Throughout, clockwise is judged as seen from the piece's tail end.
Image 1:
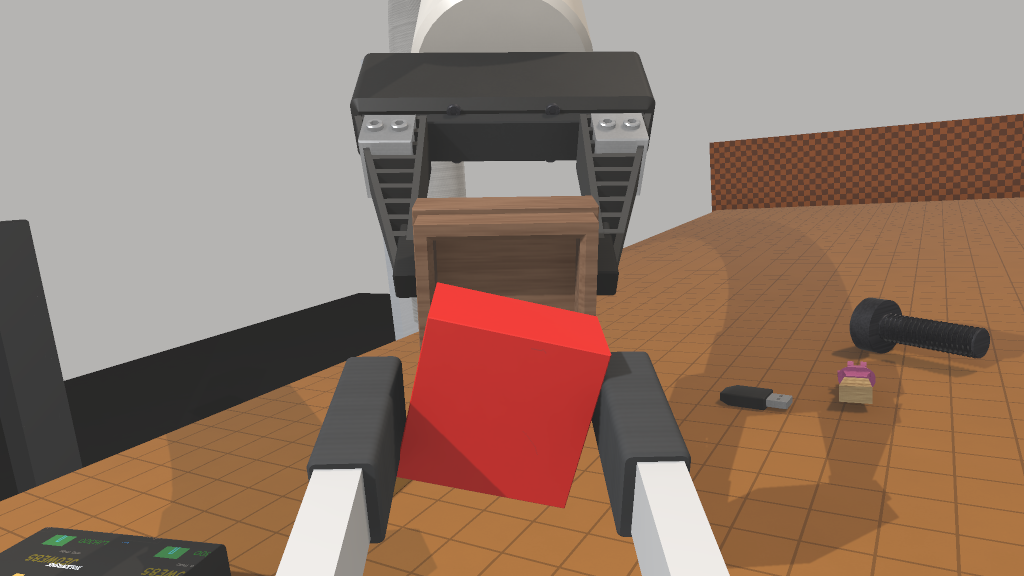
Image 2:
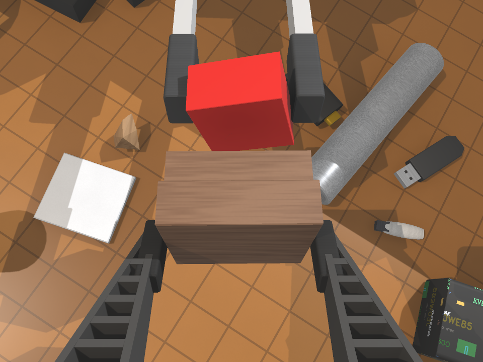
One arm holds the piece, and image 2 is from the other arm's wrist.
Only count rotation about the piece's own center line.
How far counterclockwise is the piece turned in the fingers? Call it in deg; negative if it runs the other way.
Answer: -14

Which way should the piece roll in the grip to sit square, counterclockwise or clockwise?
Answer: counterclockwise
